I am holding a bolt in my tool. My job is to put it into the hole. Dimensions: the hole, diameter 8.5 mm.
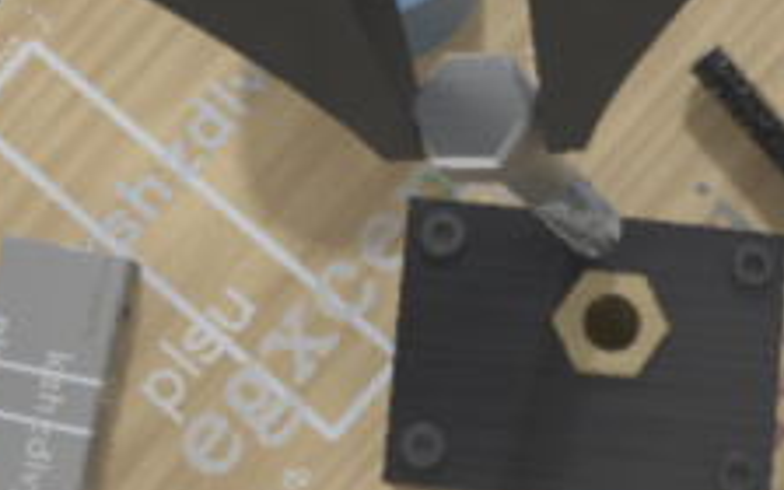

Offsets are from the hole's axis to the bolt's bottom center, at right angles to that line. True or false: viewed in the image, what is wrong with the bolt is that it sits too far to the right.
False
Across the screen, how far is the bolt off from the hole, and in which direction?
2.7 mm to the left
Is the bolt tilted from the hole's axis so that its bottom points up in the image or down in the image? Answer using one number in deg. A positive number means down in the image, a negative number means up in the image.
+2
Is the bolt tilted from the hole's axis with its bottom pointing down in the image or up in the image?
Down
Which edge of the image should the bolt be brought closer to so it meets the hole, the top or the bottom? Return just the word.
bottom
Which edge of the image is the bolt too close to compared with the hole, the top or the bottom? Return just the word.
top
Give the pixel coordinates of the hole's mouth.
(611, 322)
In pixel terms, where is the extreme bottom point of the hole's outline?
(612, 352)
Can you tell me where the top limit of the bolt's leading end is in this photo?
(595, 202)
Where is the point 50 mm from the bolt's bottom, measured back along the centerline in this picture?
(489, 126)
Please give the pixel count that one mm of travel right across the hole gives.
7.0
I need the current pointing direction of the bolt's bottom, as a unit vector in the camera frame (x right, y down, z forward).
[0.27, 0.03, 0.96]
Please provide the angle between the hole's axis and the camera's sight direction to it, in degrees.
10°
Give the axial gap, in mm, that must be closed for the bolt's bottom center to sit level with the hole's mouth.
Hard to tell from nearly end-on: probably 0 to 7 mm. A look from the side would help.
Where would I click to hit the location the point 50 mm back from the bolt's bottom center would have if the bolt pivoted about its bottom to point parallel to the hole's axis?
(643, 135)
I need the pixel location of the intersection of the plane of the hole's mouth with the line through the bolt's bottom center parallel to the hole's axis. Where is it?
(592, 233)
